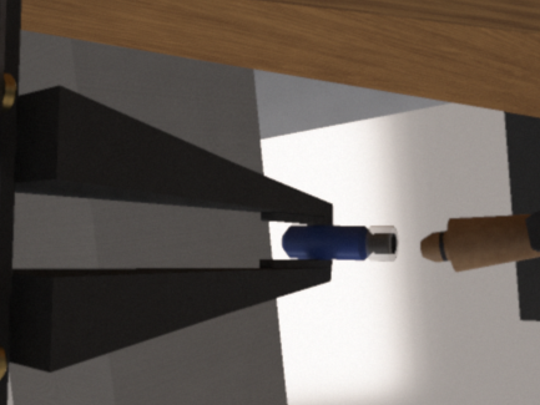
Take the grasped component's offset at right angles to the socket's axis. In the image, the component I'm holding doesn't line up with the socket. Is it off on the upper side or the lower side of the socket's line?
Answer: lower
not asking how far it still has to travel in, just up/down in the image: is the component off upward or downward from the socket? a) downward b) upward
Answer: a
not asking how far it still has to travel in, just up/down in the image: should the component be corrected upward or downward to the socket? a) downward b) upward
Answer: b
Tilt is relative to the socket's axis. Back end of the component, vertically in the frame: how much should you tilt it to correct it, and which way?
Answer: 8°, down
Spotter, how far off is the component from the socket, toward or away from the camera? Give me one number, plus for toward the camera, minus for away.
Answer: +49 mm
